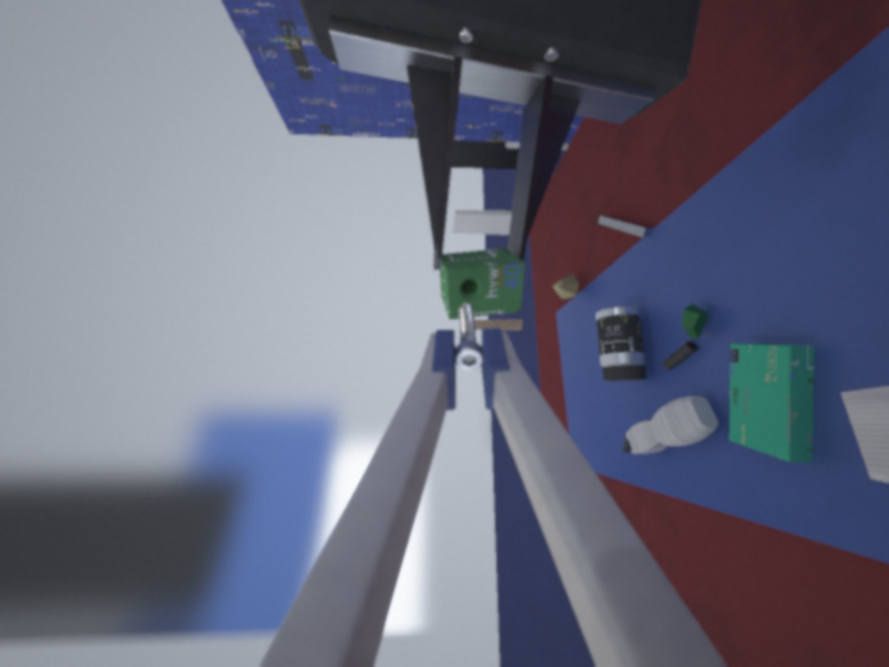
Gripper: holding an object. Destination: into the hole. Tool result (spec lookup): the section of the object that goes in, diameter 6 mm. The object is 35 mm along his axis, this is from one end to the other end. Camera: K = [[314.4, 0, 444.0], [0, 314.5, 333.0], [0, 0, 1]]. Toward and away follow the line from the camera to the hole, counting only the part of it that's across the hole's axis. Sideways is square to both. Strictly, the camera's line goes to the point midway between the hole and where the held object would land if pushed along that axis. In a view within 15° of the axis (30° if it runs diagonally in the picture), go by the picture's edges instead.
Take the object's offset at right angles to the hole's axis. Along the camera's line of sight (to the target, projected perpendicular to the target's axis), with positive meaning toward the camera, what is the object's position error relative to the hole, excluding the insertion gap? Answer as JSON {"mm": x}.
{"mm": -5.6}
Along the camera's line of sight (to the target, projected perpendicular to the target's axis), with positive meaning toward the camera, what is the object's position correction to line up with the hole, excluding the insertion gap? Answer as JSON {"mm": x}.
{"mm": 5.6}
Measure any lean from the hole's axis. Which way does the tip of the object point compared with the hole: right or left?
Right
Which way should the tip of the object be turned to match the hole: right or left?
Left
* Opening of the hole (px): [470, 288]
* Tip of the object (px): [466, 309]
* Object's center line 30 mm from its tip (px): [468, 351]
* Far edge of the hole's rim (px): [474, 295]
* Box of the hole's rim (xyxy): [462, 280, 478, 296]
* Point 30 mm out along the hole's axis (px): [491, 322]
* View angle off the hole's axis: 26.2°
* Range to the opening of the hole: 13.3 cm
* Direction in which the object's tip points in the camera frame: [0.03, -0.54, 0.84]
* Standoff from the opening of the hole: 3.7 mm
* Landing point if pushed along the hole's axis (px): [464, 305]
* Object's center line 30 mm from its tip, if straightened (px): [485, 348]
